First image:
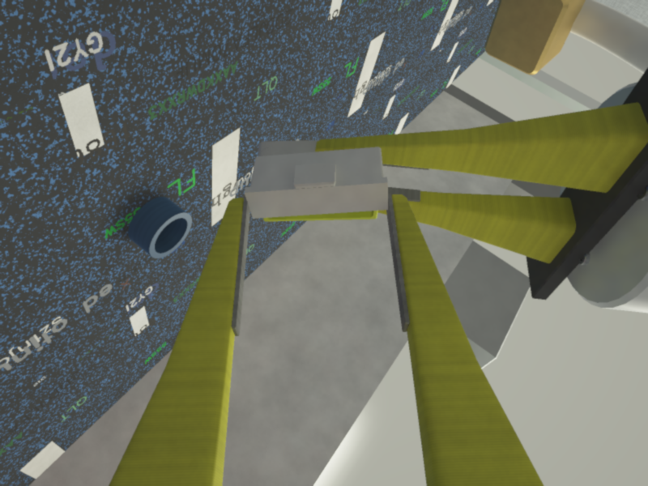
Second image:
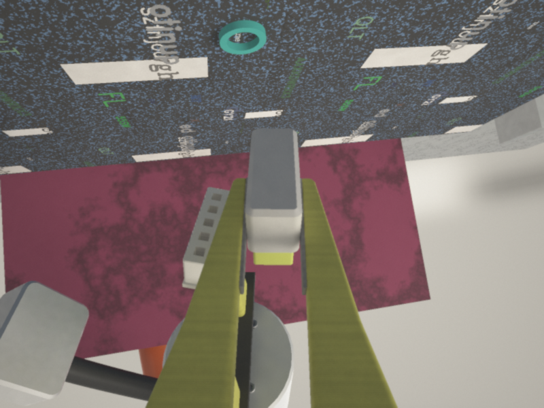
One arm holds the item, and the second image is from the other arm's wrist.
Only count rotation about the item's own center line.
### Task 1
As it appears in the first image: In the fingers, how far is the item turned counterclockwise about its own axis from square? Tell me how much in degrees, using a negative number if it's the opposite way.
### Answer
6

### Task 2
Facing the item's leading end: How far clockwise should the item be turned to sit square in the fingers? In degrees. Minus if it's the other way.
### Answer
-6
